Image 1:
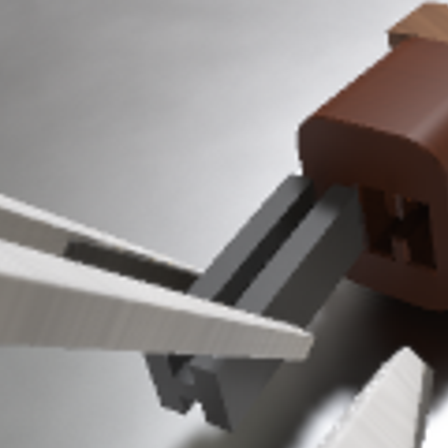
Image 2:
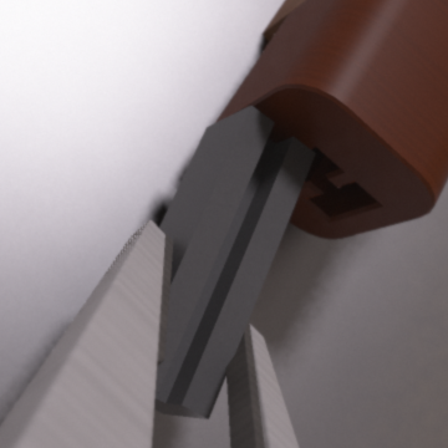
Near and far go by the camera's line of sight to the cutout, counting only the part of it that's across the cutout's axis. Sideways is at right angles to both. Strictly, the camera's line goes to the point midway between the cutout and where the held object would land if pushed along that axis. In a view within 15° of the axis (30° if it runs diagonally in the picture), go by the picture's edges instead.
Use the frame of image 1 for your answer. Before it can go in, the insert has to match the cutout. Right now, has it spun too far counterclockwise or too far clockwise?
clockwise

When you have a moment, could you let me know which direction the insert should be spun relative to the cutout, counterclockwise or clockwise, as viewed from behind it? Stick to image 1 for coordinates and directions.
Counterclockwise

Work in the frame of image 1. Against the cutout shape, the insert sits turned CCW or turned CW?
CW

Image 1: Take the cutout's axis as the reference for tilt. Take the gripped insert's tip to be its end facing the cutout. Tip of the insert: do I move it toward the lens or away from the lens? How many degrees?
Toward the lens, 6°

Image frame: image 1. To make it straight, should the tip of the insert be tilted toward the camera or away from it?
The tip should be tilted 6° toward the camera.

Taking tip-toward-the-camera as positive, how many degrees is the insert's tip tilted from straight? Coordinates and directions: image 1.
-6 degrees

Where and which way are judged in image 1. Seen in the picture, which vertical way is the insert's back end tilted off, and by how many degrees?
Down, 6°

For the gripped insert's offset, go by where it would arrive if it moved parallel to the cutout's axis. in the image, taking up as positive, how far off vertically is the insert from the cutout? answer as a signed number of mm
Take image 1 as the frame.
+12.2 mm

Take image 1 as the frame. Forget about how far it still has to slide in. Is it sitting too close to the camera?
No
